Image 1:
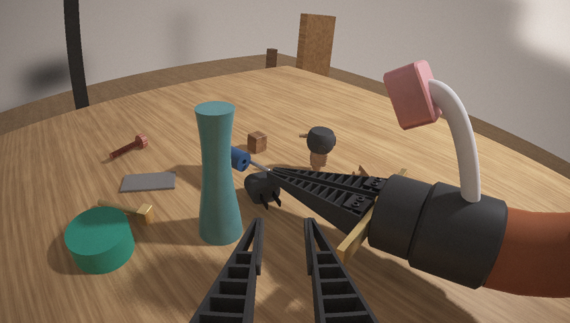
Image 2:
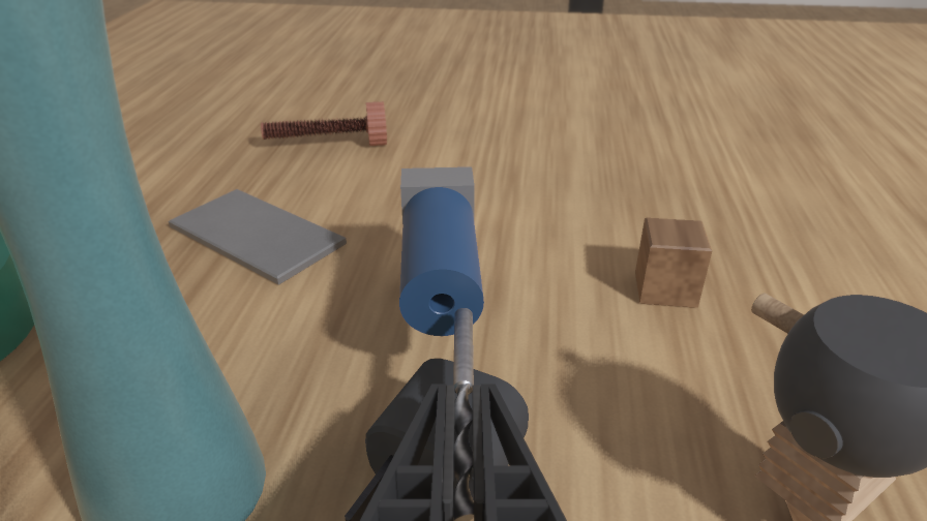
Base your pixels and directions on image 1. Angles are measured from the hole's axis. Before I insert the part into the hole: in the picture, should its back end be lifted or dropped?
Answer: Lifted
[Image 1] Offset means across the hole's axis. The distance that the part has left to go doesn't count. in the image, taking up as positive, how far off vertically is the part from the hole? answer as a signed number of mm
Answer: +3.1 mm
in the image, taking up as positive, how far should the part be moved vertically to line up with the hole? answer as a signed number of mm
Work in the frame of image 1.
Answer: -3.1 mm
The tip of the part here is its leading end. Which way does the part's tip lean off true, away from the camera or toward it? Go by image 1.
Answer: Away
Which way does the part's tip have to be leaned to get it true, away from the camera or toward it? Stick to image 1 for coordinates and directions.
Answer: Toward
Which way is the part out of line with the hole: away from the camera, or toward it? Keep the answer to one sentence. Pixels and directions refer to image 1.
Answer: It is out of line away from the camera.
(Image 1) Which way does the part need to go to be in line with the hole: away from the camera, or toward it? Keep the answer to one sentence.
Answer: It needs to go toward the camera.
